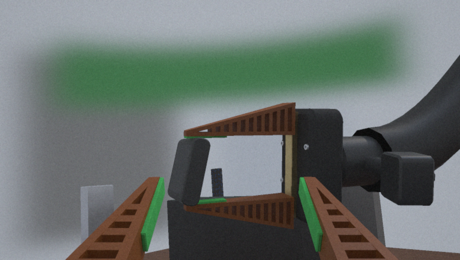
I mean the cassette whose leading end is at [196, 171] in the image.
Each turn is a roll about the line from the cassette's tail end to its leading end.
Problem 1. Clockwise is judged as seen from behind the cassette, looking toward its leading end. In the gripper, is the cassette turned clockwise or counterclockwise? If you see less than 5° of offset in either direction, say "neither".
counterclockwise
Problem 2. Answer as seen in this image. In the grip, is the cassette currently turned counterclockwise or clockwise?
clockwise
